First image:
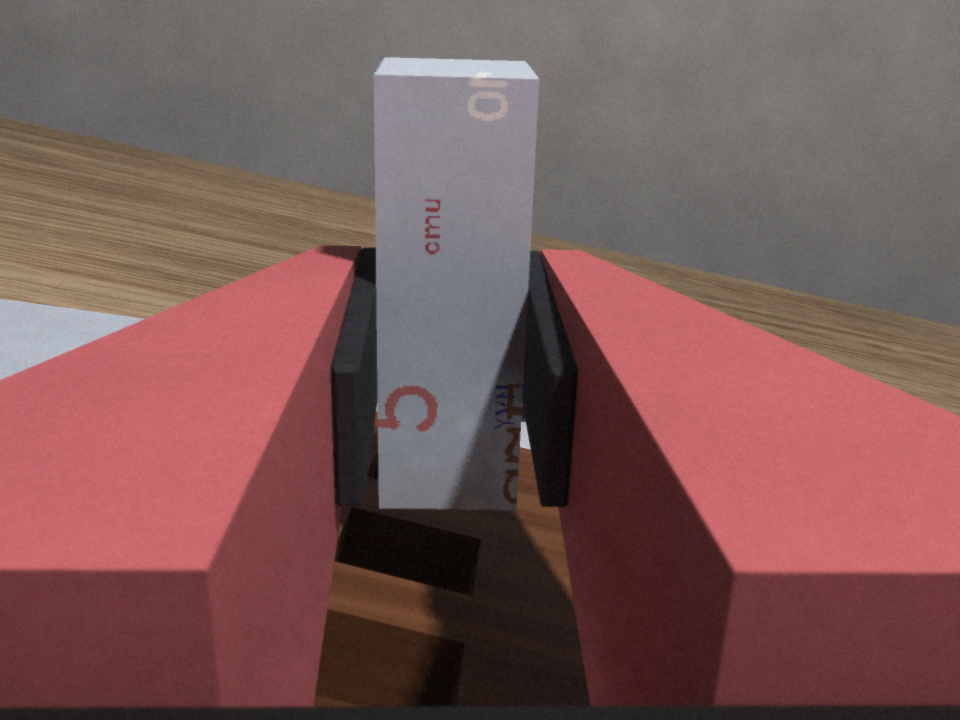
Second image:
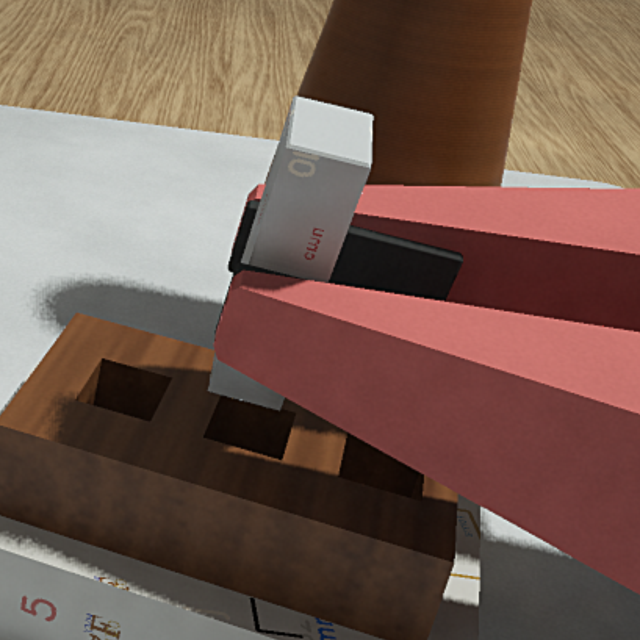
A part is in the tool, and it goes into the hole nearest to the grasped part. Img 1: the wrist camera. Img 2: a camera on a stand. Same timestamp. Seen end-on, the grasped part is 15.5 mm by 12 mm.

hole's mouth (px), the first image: x=409, y=548
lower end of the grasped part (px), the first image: x=447, y=484
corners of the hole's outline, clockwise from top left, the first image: x=352, y=506, x=481, y=539, x=472, y=596, x=328, y=560
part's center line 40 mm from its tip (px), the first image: x=454, y=145
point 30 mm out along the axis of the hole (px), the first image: x=466, y=312
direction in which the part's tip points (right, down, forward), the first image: [-0.03, 0.92, 0.39]
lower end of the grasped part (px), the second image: x=247, y=372
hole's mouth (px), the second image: x=250, y=424
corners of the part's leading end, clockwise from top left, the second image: x=219, y=337, x=283, y=354, x=276, y=410, x=209, y=391
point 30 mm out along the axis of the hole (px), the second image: x=290, y=264
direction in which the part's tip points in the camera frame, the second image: [-0.13, 0.77, 0.62]
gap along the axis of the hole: 8.0 mm
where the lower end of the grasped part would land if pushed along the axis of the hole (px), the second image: x=237, y=413
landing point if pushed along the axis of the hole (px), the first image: x=433, y=542
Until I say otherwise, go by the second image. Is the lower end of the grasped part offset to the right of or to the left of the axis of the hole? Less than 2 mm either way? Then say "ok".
left
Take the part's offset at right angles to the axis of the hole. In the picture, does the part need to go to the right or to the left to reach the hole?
It needs to go to the right.
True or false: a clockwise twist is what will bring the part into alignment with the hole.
True
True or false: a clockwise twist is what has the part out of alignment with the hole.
False
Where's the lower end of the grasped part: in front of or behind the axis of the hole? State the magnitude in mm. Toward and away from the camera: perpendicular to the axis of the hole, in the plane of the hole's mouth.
behind, 2.7 mm
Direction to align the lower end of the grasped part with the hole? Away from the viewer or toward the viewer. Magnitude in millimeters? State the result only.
toward, 2.7 mm
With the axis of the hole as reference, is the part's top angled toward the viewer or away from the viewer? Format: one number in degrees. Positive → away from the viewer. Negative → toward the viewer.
-11
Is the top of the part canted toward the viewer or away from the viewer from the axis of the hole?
toward
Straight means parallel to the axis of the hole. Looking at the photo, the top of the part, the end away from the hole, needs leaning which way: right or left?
left
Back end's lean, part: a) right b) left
a
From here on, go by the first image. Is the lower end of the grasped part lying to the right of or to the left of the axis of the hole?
right
